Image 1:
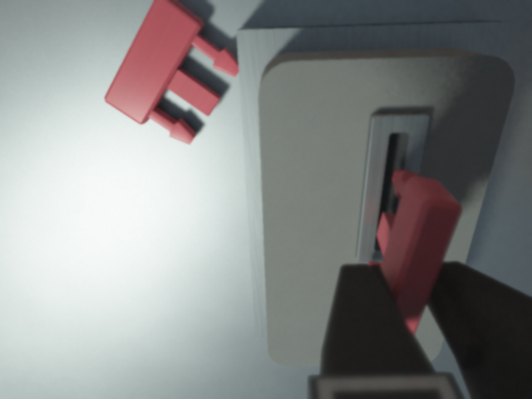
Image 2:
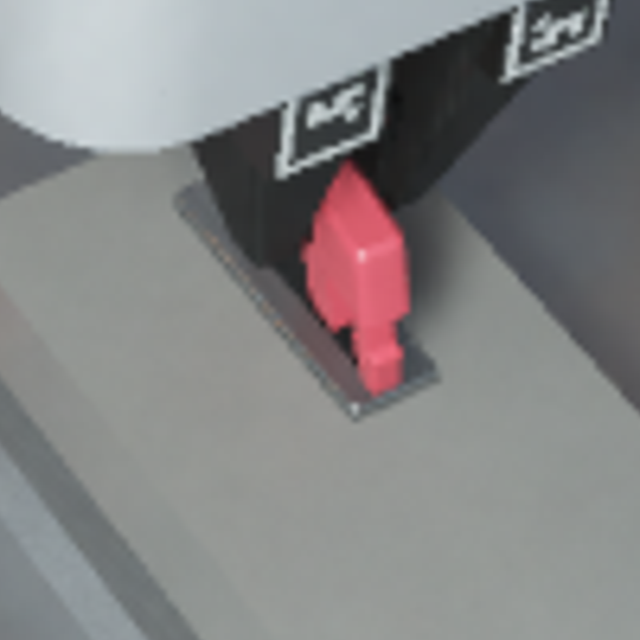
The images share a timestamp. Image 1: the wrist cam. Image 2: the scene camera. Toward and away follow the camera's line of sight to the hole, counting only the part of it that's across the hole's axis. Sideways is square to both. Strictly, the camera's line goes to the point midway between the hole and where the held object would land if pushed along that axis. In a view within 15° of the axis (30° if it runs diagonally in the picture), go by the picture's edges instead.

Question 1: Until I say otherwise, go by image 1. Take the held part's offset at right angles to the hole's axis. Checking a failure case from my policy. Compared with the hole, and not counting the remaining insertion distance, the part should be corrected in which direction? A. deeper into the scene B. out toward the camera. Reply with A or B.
B
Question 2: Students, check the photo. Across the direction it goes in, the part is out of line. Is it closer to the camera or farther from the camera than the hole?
Farther
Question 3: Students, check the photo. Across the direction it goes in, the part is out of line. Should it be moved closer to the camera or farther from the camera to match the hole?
Closer
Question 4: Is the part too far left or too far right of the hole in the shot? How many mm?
Left, 4.4 mm
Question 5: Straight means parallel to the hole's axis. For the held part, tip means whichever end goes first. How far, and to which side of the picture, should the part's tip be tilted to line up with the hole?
3° to the left
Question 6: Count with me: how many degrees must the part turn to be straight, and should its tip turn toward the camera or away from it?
8 degrees, toward the camera.
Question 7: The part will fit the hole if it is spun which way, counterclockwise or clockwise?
counterclockwise
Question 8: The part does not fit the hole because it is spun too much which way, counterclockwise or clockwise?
clockwise
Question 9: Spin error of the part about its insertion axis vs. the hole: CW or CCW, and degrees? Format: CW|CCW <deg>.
CW 9
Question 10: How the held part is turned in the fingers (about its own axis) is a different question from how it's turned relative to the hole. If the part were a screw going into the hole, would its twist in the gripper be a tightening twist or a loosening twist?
It would be a tightening twist of 10 degrees.
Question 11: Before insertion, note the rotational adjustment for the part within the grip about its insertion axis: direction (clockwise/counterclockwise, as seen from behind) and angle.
Counterclockwise, 10°
